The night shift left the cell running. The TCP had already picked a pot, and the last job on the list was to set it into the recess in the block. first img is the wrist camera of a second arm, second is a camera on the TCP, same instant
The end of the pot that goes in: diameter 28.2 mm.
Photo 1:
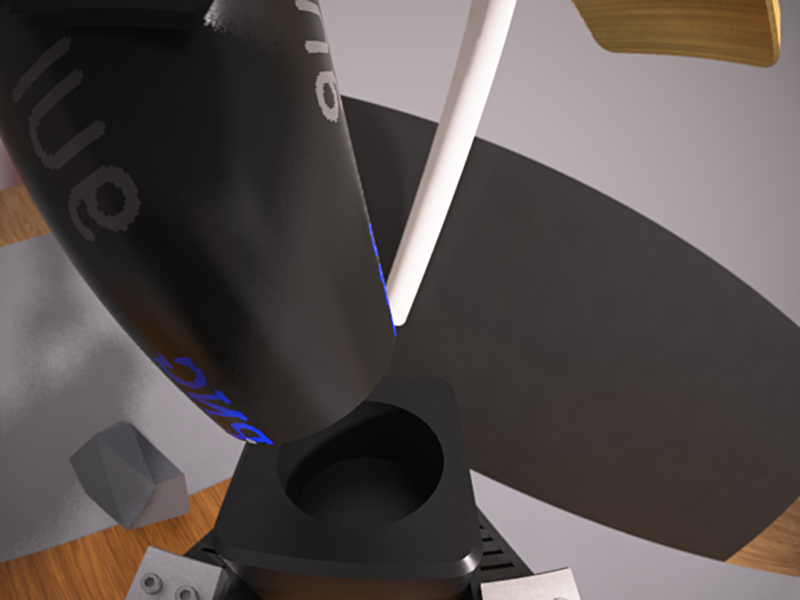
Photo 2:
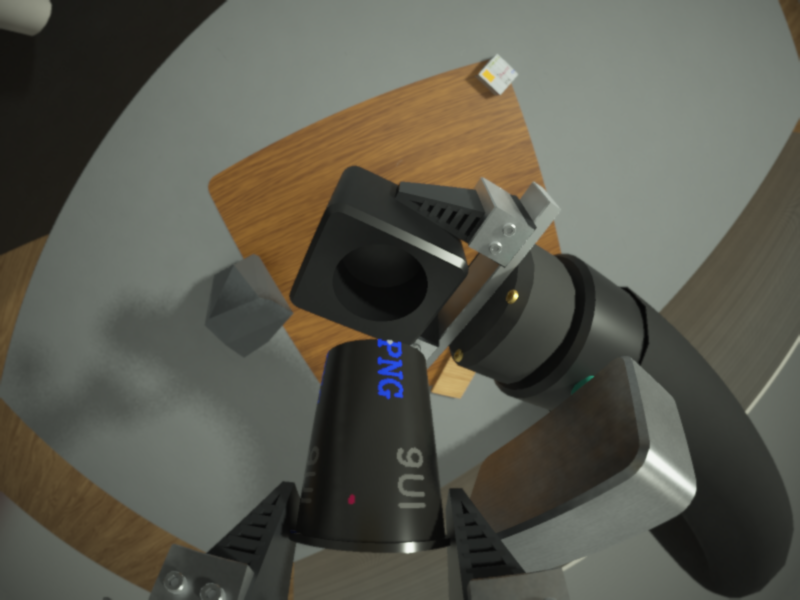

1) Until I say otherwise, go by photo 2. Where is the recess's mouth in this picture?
(379, 285)
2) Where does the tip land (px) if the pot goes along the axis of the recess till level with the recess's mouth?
(380, 304)
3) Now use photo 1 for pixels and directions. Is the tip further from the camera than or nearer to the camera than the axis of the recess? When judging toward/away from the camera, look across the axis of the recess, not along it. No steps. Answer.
nearer
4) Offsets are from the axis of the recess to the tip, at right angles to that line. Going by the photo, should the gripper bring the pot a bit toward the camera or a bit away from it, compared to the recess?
A bit away from the camera, 1.8 mm.
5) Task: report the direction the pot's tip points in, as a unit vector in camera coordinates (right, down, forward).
[0.26, 0.80, 0.54]
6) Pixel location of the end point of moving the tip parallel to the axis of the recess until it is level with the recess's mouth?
(319, 469)
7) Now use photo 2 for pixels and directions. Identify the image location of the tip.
(375, 361)
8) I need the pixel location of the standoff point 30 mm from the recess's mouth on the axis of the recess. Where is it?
(373, 355)
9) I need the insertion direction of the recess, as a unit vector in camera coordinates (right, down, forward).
[0.02, -0.61, 0.79]
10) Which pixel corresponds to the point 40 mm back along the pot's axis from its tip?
(371, 506)
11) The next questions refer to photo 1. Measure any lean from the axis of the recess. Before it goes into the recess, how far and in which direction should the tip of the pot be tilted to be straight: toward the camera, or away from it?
5° toward the camera
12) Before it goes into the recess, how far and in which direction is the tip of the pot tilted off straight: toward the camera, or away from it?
5° away from the camera
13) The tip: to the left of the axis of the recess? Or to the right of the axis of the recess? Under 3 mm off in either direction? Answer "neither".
left
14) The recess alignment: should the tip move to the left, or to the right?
right
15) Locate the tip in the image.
(296, 356)
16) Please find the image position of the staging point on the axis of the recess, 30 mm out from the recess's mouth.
(346, 313)
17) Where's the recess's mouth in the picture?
(359, 455)
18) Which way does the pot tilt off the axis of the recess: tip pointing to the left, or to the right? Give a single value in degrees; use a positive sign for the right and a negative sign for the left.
+17
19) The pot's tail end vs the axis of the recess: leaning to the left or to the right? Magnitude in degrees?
left, 17°
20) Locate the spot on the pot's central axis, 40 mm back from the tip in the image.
(157, 62)
